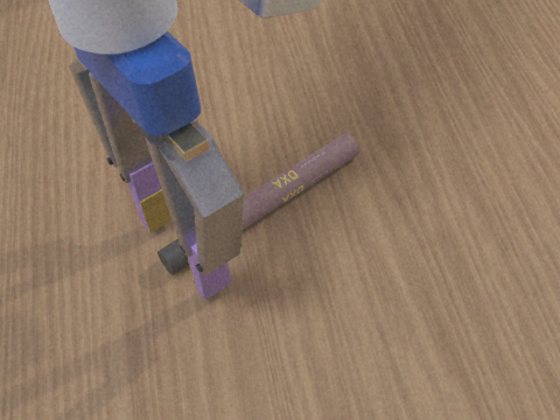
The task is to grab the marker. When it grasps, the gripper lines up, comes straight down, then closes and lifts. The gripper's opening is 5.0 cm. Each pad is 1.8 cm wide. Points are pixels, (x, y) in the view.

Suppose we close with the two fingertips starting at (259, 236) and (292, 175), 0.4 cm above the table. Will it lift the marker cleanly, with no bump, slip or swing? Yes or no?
No
